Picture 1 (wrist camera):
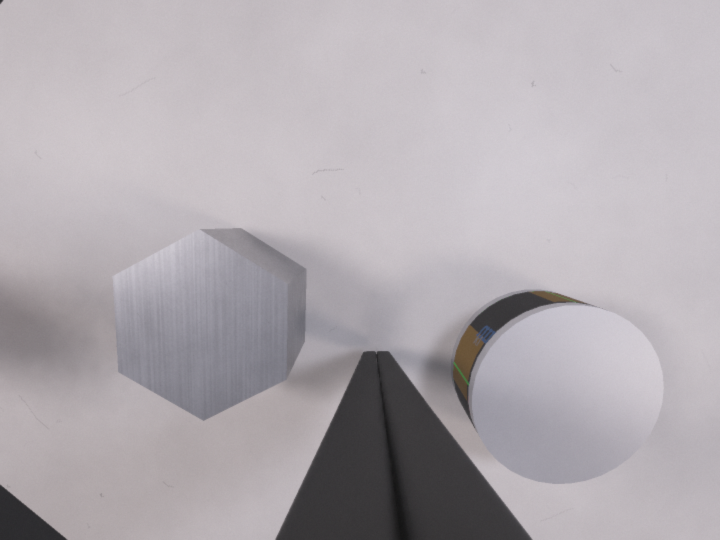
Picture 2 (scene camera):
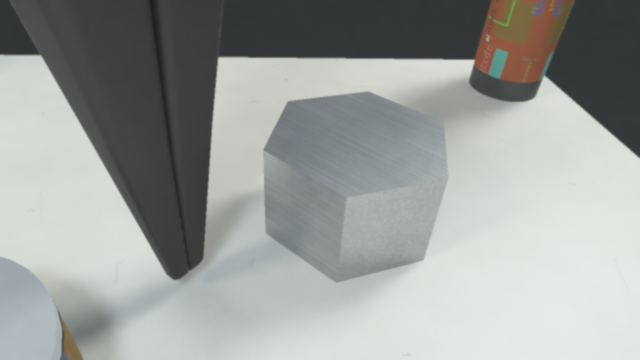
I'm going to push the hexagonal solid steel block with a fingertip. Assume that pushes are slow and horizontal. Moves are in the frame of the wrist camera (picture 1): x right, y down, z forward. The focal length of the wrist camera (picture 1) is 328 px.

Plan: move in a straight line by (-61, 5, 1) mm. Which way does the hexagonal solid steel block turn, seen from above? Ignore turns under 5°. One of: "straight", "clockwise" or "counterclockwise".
clockwise

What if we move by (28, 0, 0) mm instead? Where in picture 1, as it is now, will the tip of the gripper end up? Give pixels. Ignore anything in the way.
(429, 355)

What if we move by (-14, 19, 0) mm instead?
(348, 391)

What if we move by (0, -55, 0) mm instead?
(376, 250)
